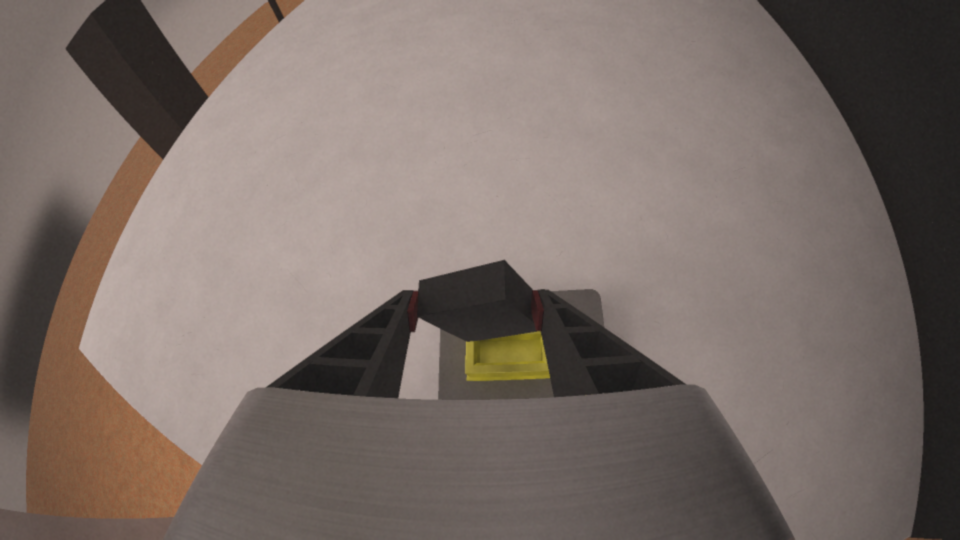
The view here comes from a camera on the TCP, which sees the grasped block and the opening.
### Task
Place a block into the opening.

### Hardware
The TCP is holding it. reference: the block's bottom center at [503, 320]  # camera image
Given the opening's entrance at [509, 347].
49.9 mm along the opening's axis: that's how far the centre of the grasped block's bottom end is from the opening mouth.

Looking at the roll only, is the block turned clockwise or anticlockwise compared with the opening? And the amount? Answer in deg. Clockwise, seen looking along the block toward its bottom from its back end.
anticlockwise, 1 deg
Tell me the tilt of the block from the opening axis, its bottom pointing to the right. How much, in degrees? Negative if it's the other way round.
20
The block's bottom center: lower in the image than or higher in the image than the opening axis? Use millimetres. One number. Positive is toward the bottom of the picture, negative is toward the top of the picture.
-1.6
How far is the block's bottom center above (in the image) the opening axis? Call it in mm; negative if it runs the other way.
1.6
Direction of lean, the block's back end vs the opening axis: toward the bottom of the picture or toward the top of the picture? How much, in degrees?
up, 1 deg
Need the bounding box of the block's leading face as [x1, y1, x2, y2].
[467, 297, 543, 342]
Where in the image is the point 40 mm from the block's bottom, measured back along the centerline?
[460, 290]
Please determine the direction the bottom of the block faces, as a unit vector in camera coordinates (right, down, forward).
[0.46, 0.40, 0.79]
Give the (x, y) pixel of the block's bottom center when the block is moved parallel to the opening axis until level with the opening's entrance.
[508, 345]
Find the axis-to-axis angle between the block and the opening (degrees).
20 deg
